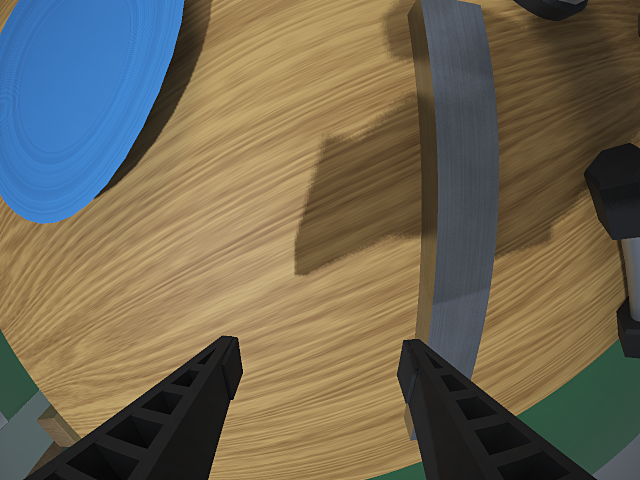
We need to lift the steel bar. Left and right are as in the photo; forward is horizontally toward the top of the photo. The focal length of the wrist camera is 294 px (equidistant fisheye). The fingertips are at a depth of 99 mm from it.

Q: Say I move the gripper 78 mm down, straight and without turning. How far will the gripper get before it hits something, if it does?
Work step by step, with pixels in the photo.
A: Path of the gripper's tip: (320, 359) to (321, 278)
Height above the table: 58 mm to -19 mm
After 58 mm, a finger hits the table at (378, 278).
Answer: About 58 mm

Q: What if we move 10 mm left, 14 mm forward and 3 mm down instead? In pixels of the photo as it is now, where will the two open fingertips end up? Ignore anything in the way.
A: (211, 317) and (374, 322)

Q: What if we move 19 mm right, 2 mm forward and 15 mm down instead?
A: (294, 332) and (434, 330)
